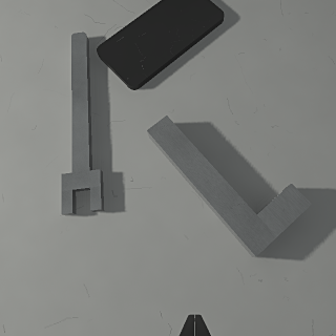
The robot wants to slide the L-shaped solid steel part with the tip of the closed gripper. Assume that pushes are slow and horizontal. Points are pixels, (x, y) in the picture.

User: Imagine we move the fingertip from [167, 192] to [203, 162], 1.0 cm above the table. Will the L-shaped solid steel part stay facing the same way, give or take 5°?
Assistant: No.
